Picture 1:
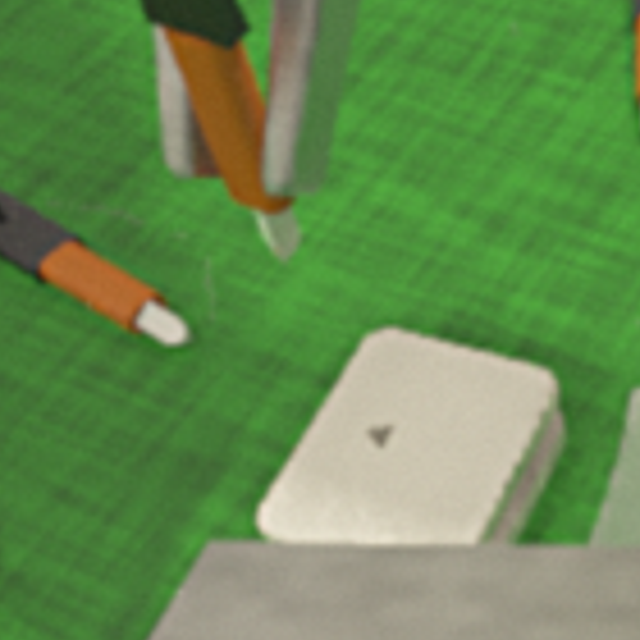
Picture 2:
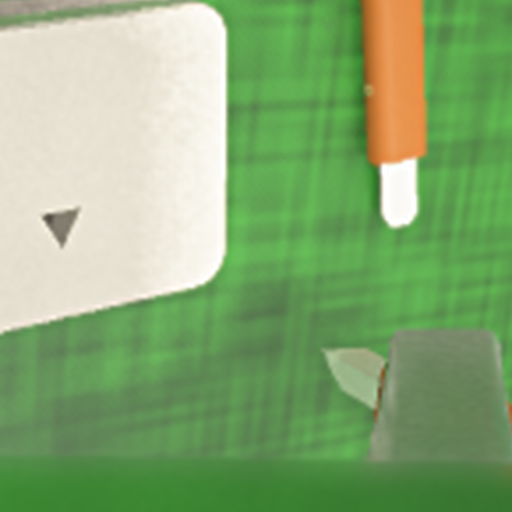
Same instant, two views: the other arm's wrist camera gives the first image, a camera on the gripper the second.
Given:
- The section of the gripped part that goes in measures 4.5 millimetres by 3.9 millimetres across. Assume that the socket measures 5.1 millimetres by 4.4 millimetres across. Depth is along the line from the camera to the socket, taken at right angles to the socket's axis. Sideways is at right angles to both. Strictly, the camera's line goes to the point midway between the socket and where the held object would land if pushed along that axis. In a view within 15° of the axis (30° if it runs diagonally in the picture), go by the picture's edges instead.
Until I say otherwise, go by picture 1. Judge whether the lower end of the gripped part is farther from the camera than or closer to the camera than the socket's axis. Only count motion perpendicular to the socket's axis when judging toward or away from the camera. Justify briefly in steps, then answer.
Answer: Picture 1: tip at [285, 253], socket at [380, 434]
Picture 2: tip at [333, 356], socket at [61, 223]
Let g be the gap along the axis, d the offset away from picture 1's camera, and s the offset to the right in picture 1
s ≈ -3.2 mm
In picture 1 it looks 25.0 mm out along the axis: 0.63 g + 0.78 d + 0.01 s = 25.0
In picture 2 it looks -2.9 mm across the axis (down is positive): 0.99 d - 0.14 s = -2.9
Solving: g = 43.9 mm, d = -3.4 mm
Answer: closer
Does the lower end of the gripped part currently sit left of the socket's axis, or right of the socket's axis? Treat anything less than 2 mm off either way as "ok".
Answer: left
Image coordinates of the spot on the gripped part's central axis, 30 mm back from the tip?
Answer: [209, 53]
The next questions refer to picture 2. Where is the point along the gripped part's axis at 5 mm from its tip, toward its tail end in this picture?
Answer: [365, 375]
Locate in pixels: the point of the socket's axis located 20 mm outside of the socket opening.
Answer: [156, 283]
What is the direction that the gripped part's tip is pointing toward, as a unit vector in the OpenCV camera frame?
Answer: [-0.63, -0.37, 0.68]
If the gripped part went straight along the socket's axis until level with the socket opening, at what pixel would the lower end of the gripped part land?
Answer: [98, 216]
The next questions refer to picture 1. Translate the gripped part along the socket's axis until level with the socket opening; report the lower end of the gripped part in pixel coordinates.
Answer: [366, 458]
